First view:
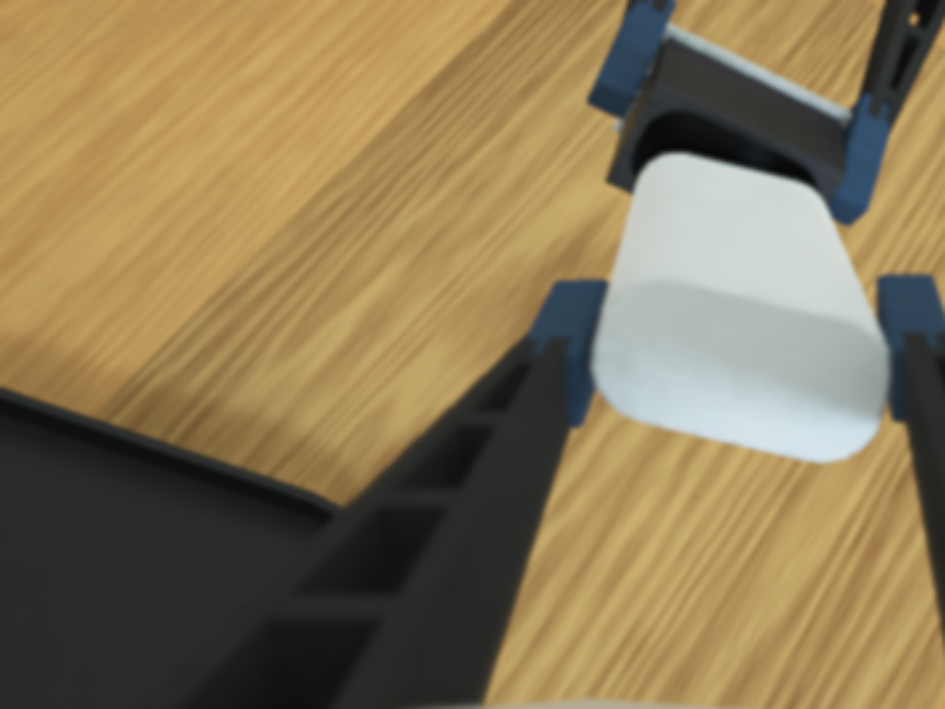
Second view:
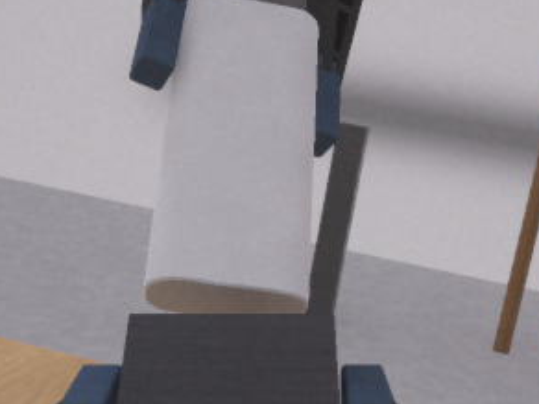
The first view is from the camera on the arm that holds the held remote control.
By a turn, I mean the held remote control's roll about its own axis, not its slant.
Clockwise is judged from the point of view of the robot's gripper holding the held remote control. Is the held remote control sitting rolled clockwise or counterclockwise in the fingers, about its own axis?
clockwise

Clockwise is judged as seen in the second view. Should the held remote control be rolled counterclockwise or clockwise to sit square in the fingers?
clockwise

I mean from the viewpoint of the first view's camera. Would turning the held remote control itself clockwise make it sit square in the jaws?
no
